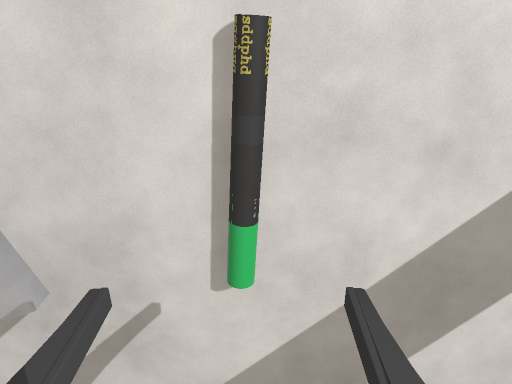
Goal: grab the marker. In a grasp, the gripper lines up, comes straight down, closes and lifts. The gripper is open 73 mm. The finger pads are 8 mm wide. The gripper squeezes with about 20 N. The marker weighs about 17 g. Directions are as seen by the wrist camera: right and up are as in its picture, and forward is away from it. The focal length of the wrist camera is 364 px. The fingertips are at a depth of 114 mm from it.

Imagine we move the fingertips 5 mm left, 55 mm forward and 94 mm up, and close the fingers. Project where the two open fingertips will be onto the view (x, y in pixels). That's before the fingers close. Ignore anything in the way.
[147, 60] and [305, 59]

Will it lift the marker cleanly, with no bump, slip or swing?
Yes
